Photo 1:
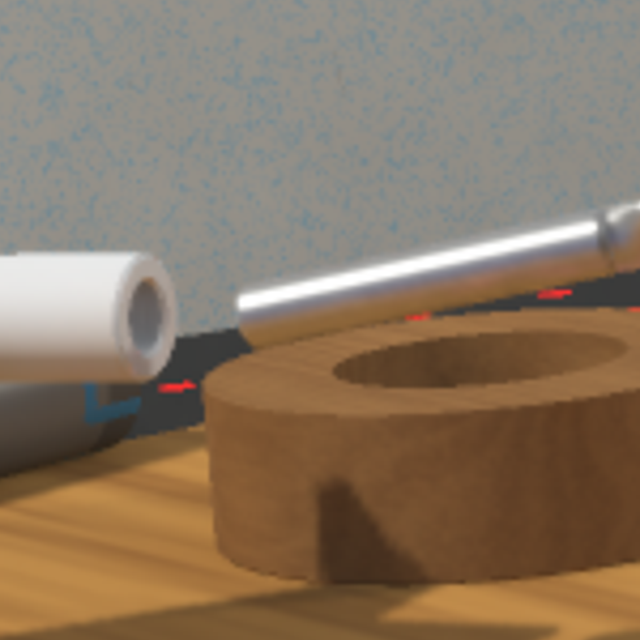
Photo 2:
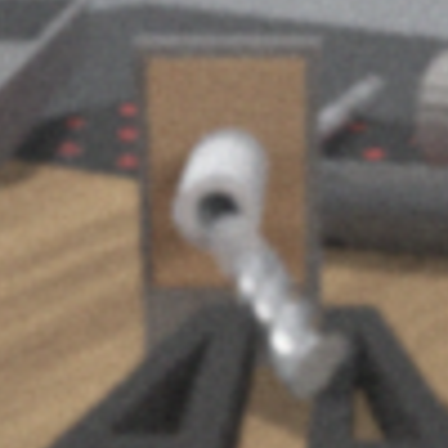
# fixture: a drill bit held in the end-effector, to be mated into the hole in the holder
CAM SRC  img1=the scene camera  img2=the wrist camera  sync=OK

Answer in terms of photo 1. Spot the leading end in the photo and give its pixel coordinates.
x=246, y=318

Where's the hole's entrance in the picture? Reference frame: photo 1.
x=148, y=317

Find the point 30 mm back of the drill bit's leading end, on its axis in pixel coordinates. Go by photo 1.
x=583, y=246

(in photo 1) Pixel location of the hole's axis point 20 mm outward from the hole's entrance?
x=361, y=316

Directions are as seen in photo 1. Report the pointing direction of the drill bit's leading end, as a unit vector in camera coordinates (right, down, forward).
[-0.92, 0.25, 0.29]

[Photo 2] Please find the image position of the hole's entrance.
x=217, y=214

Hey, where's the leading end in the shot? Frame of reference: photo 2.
x=231, y=237

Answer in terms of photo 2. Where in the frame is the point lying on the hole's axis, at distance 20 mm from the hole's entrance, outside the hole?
x=204, y=264

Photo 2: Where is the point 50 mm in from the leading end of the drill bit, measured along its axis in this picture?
x=280, y=311

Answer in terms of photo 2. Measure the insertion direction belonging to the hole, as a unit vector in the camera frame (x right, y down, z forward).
[-0.06, -0.14, 0.99]

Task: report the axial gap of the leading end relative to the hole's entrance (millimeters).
8 mm

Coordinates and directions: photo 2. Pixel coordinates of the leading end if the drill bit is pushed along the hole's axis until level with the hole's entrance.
x=235, y=218

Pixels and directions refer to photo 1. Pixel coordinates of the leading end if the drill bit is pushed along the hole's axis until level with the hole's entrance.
x=162, y=318

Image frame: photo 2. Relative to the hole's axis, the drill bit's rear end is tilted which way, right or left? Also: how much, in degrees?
Right, 6°

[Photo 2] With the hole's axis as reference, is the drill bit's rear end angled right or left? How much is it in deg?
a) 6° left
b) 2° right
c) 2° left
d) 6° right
d

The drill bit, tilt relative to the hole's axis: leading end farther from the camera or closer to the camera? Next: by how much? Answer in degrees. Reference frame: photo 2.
Farther, 11°

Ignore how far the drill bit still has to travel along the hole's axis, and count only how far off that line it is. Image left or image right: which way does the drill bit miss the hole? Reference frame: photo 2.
Image right

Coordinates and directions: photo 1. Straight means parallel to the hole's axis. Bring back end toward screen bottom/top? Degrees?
Toward screen bottom, 11°
